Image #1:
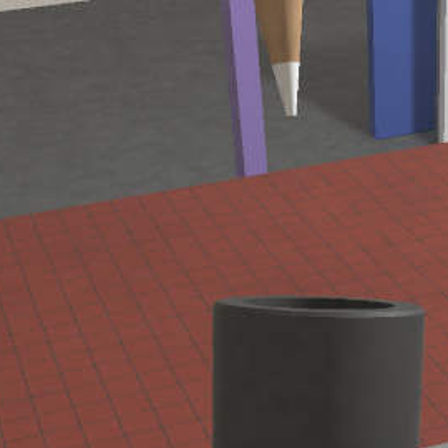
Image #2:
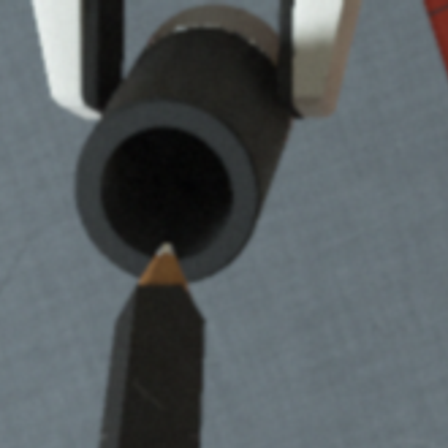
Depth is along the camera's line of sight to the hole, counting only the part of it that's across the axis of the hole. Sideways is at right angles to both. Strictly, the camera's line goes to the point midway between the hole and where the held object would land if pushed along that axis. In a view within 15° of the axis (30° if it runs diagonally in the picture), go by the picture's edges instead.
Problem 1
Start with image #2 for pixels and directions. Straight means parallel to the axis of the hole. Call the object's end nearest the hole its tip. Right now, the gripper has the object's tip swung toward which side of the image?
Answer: Left
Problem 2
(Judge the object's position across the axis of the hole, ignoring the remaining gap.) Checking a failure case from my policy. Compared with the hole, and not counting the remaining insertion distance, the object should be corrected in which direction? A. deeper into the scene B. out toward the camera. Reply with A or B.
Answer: A
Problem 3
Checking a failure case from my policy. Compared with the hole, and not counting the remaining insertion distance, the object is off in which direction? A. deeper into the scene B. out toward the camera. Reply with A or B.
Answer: B
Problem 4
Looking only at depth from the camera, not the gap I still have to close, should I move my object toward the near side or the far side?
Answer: Toward the far side.
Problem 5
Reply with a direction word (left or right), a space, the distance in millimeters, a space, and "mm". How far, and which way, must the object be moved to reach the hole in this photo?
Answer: left 2.3 mm
